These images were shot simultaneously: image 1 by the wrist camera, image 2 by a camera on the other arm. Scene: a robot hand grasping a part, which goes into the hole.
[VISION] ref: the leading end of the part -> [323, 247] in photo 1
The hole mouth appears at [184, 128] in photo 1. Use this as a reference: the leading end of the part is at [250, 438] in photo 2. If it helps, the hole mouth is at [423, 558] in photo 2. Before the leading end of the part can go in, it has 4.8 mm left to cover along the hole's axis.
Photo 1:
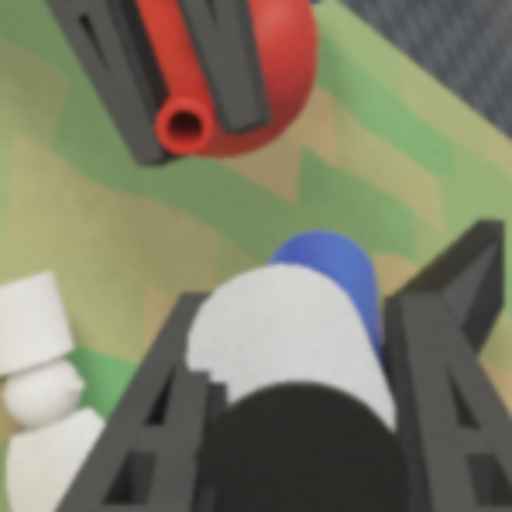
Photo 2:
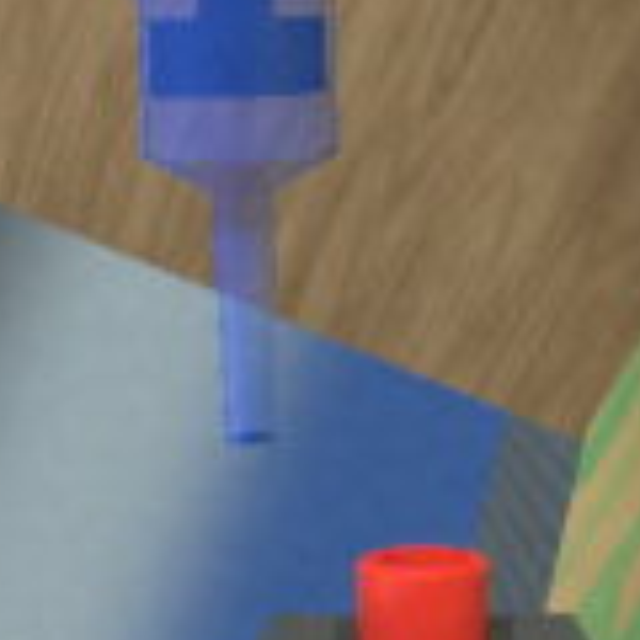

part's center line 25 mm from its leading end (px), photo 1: [319, 290]
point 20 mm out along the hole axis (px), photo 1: [168, 162]
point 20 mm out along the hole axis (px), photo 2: [422, 267]
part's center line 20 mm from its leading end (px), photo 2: [242, 194]
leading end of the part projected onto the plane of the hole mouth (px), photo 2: [251, 497]
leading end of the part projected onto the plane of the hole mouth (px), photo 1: [324, 237]
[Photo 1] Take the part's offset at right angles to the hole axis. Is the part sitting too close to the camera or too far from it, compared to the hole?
Too far
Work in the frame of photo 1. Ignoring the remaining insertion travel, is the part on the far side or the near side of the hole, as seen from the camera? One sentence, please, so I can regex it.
It is on the far side.
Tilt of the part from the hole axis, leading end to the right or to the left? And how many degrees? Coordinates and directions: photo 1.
2° right
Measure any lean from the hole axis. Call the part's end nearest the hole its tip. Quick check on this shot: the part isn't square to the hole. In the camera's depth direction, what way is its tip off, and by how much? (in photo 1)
Away from the camera, 5°
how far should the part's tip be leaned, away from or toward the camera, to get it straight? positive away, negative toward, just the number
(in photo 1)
-5°
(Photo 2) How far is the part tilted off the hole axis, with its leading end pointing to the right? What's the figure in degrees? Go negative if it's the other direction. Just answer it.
1
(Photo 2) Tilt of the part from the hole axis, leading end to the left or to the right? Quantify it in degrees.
1° right
